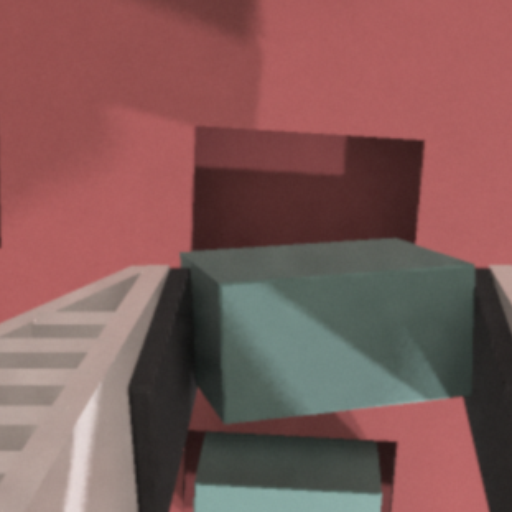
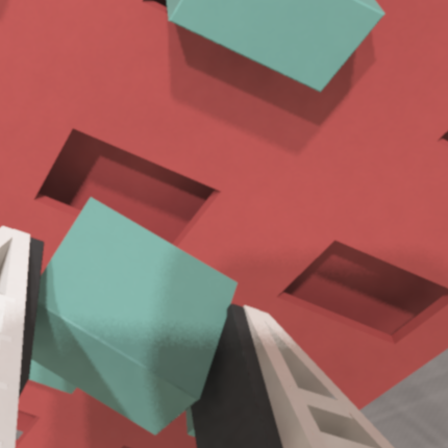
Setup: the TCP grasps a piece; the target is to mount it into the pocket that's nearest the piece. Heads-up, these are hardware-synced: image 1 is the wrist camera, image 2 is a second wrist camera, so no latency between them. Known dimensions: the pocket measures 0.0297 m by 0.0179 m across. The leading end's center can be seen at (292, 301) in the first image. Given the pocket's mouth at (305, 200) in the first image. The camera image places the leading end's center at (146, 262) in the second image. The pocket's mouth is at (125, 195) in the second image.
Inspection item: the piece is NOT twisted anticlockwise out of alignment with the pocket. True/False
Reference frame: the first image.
False

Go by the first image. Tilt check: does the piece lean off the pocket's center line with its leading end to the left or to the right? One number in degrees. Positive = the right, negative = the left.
-16.2

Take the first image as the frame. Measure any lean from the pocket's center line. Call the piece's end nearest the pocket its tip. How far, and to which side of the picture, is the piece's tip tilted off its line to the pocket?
16.2° to the left

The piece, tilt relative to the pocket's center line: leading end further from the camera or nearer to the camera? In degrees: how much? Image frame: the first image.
10.2 degrees further

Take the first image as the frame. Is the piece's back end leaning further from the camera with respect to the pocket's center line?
No

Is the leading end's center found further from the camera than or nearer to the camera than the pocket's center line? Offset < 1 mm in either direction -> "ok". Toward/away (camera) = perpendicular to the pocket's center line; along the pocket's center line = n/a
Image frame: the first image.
Further

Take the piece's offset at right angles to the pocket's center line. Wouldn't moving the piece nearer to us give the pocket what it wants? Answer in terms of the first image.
Yes

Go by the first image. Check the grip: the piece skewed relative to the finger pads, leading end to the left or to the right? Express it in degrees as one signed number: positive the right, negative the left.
-17.4
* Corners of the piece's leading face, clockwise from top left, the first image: (179, 251), (395, 237), (396, 348), (184, 368)
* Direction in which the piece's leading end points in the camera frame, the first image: [-0.30, -0.12, 0.95]
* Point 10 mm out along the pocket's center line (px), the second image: (124, 231)
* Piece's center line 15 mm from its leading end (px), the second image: (111, 334)
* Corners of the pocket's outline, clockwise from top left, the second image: (72, 128), (221, 191), (170, 254), (33, 199)
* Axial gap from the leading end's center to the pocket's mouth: 22.9 mm
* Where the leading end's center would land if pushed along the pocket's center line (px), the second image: (144, 174)
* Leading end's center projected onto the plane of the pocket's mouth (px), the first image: (296, 244)
